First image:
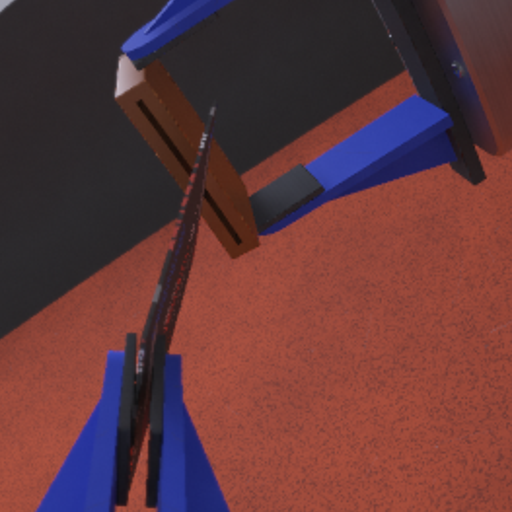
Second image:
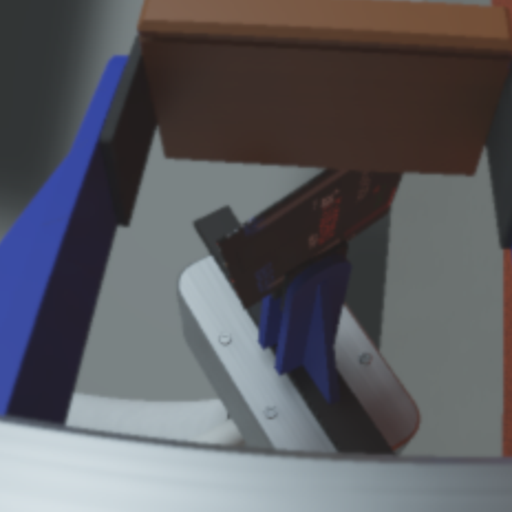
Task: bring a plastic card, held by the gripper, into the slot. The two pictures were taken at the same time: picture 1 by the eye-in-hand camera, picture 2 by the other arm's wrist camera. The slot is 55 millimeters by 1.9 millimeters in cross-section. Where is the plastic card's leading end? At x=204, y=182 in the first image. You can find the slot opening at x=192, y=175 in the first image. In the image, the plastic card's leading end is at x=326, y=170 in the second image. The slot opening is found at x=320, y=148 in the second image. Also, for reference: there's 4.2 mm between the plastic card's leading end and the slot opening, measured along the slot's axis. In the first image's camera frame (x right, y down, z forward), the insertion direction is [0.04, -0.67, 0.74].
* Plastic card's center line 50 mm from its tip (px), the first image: x=169, y=304
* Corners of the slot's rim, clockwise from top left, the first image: x=136, y=103, x=142, y=100, x=242, y=241, x=237, y=244
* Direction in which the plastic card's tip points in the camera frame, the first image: [0.25, -0.75, 0.61]
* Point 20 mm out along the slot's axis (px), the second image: x=317, y=200
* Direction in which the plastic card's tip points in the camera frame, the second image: [-0.03, -0.41, -0.91]
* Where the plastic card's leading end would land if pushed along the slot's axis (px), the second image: x=327, y=159
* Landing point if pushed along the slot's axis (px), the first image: x=203, y=175
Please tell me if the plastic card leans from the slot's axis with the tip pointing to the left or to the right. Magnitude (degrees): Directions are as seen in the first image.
Right, 13.5°
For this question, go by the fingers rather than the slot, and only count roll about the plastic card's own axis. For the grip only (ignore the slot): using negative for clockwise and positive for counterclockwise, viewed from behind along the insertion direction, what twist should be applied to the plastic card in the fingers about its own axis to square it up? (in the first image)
2.4°
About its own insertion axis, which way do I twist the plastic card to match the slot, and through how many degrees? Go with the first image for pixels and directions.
Counterclockwise, through 38.6 degrees.
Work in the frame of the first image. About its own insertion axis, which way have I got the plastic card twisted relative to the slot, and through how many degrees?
Clockwise, through 38.6 degrees.
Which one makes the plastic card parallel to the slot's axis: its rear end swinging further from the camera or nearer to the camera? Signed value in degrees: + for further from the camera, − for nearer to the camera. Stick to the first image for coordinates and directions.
-5.7
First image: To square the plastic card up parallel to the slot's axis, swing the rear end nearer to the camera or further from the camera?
Nearer
